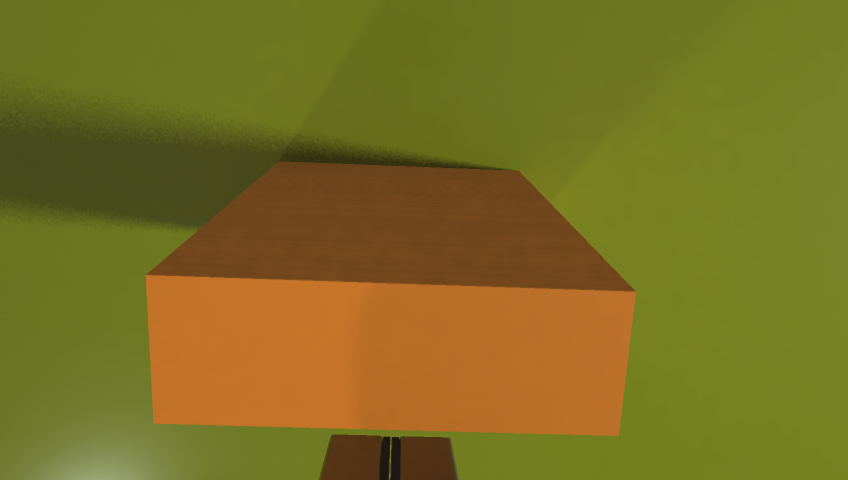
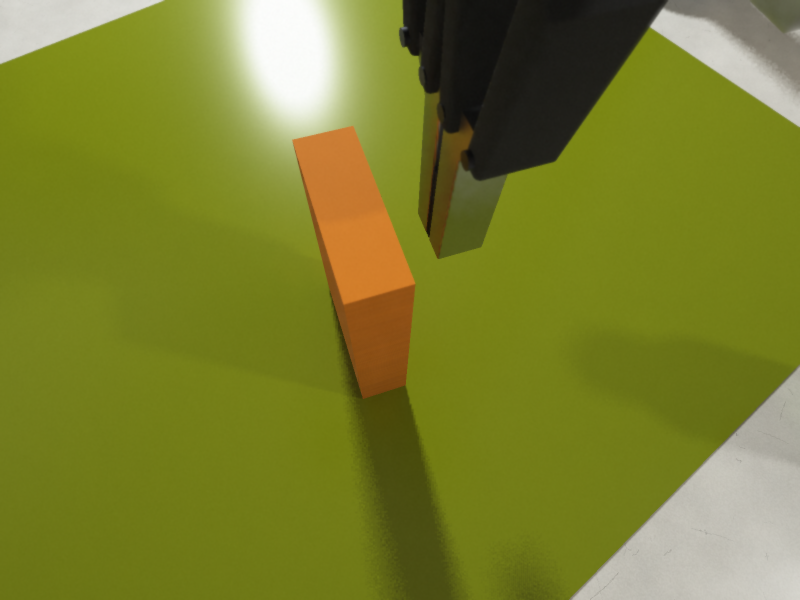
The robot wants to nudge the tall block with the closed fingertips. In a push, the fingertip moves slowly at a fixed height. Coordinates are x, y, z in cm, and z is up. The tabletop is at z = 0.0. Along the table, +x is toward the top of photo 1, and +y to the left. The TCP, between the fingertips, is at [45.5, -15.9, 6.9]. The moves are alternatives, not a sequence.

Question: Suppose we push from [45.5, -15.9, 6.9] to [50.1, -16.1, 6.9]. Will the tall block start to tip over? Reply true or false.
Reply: true

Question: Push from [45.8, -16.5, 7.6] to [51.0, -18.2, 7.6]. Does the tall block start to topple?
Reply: Yes
